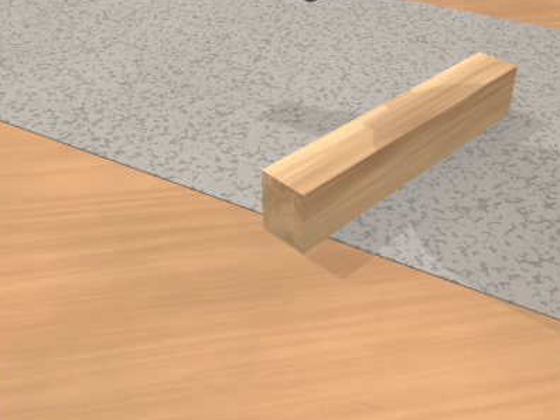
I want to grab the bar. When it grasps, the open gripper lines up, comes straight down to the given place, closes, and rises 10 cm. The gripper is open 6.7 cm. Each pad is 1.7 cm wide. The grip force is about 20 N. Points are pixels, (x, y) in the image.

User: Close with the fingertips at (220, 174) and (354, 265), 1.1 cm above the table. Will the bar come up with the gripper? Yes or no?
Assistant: Yes
